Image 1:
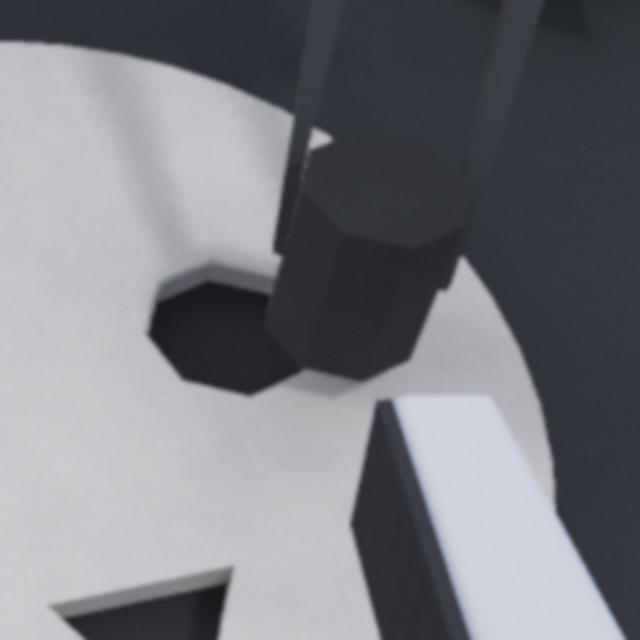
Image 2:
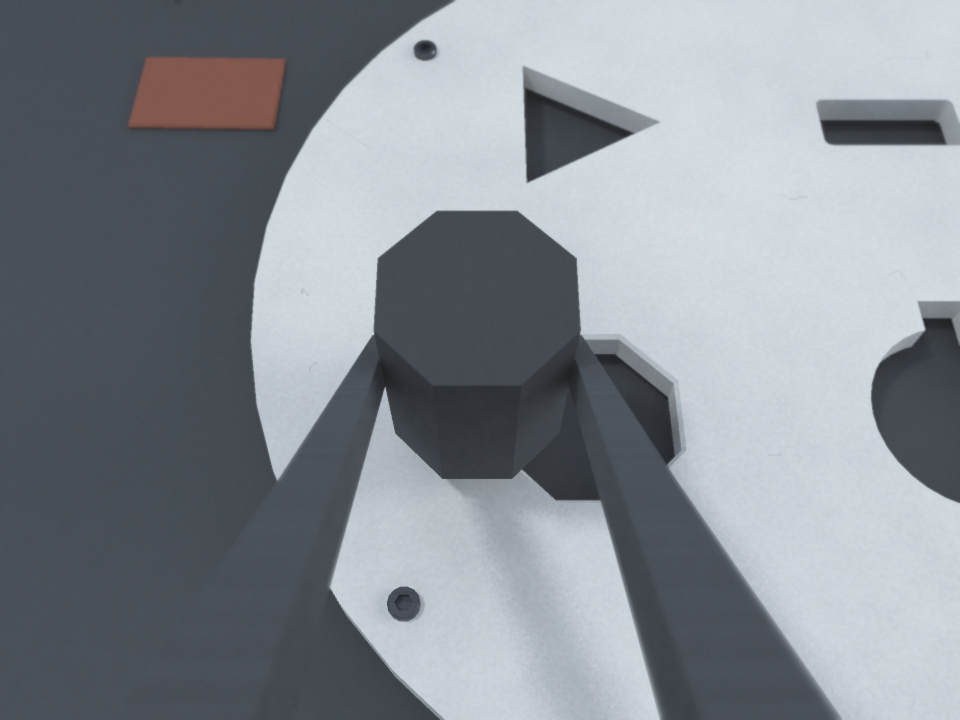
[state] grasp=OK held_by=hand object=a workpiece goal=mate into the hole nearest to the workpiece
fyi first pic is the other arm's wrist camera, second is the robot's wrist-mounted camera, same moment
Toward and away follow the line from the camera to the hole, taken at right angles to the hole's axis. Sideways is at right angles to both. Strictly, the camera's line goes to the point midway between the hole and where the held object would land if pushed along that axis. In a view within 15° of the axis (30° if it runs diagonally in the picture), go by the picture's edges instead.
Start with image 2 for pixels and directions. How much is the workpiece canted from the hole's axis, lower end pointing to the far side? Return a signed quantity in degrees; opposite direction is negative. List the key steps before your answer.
Lower end at (477, 402)
30 mm back along its center line: (477, 313)
If it were straight, that would be at (477, 306)
The difference has a component of 6.9 px to the near side
At about 6.11 px/mm, that's 6.9 / 6.11 = 1.1 mm
Its back end leans asin(1.1 / 30) = 2° that way, so its lower end points to the far side
So: +2
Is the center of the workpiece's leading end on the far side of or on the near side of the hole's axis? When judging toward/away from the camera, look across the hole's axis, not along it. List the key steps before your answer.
Image 2: lower end at (477, 402), hole at (589, 414)
Image 1: lower end at (340, 322), hole at (230, 325)
Let g be the gap along the axis, d the offset away from image 2's camera, and s the offset to the right in image 2
s ≈ -19.3 mm
In image 2 it looks -2.6 mm out along the axis: 0.45 g + 0.89 d + 0.12 s = -2.6
In image 1 it looks 5.4 mm out along the axis: 0.64 g - 0.76 d + 0.1 s = 5.4
Solving: g = 6.9 mm, d = -3.8 mm
So: Near side
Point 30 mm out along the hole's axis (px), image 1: (256, 220)
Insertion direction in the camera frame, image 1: [-0.01, 0.64, 0.77]
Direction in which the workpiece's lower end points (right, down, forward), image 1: [-0.02, 0.67, 0.74]
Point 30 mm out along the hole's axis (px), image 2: (611, 325)
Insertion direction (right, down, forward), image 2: [0.00, 0.48, 0.88]
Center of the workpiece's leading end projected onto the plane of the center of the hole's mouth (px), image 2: (477, 419)
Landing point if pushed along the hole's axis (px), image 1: (332, 344)
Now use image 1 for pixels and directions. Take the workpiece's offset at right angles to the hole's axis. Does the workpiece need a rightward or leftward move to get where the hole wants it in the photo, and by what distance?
Leftward, 19.6 mm
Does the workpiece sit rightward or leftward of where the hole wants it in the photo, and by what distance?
Rightward, 19.6 mm
